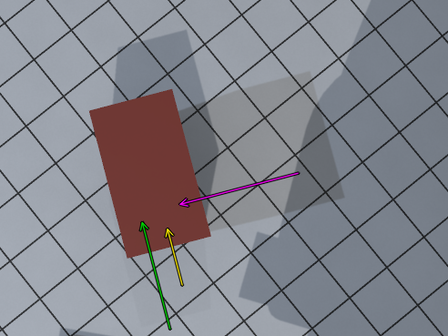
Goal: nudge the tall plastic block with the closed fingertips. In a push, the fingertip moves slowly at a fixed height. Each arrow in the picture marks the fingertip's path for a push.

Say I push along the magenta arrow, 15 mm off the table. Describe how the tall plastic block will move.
It slides, and turns clockwise by about 20° (seen from above).

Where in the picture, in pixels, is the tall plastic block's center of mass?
(153, 178)

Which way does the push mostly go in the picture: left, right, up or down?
left

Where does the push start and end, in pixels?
From (298, 173) to (180, 204)
